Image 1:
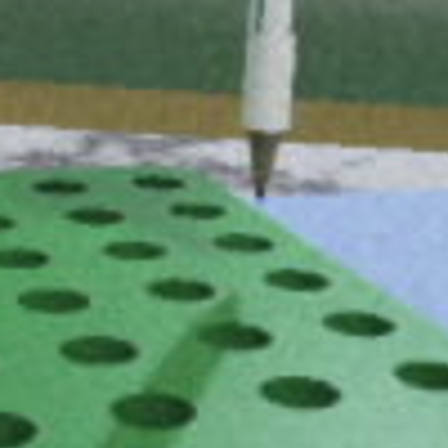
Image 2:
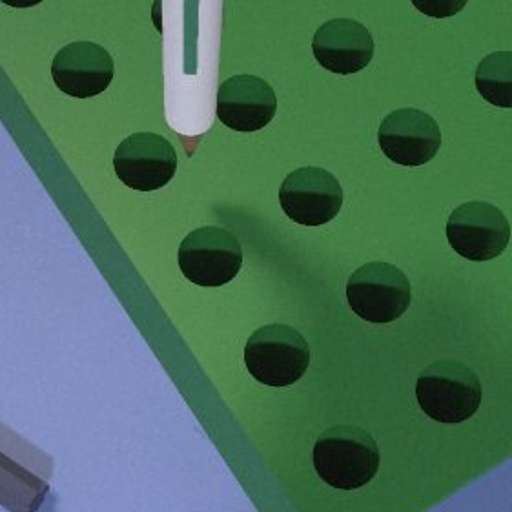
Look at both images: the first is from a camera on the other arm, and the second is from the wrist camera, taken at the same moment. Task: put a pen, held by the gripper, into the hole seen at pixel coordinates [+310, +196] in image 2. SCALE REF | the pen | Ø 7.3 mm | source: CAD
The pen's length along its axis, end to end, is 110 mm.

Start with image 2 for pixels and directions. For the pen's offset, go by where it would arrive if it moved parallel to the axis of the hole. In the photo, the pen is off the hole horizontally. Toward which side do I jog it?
The right side
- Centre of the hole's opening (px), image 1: [134, 250]
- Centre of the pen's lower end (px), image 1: [259, 202]
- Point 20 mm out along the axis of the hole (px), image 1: [141, 131]
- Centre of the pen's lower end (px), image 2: [189, 155]
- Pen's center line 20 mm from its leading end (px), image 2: [190, 80]
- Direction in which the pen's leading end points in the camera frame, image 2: [-0.02, 0.16, 0.99]
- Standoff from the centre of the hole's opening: 10.6 mm
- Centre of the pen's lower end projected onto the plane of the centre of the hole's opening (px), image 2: [189, 188]
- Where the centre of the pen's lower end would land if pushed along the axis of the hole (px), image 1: [254, 266]
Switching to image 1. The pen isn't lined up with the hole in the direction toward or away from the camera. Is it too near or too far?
Too near
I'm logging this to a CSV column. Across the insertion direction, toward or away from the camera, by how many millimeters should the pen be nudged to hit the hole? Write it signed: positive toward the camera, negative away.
-4.2
